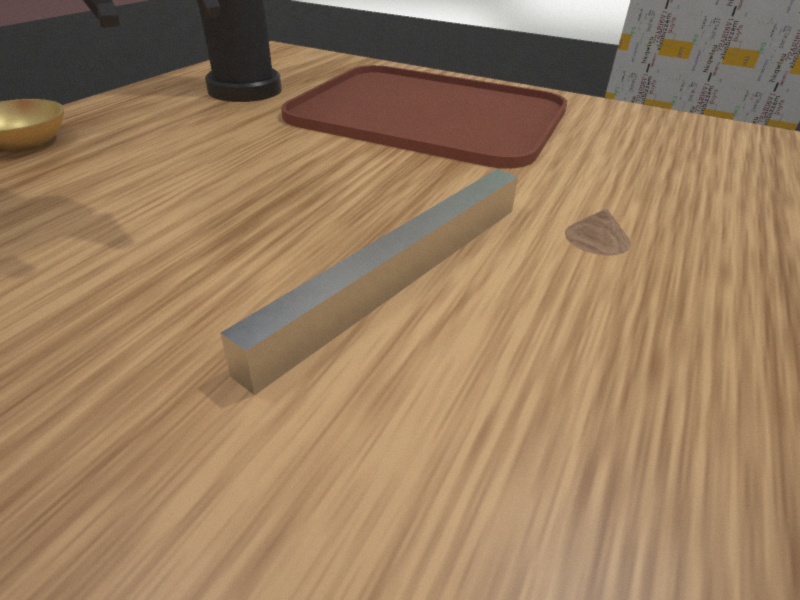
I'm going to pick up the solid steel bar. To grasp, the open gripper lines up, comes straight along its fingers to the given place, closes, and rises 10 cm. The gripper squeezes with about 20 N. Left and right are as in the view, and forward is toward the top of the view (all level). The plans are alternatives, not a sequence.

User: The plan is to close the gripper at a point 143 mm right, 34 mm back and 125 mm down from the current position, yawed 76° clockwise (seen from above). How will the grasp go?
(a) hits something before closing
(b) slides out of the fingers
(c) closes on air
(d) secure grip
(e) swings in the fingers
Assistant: d

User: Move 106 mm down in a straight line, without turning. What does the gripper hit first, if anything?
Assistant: Nothing

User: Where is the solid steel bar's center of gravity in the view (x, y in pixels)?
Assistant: (401, 257)
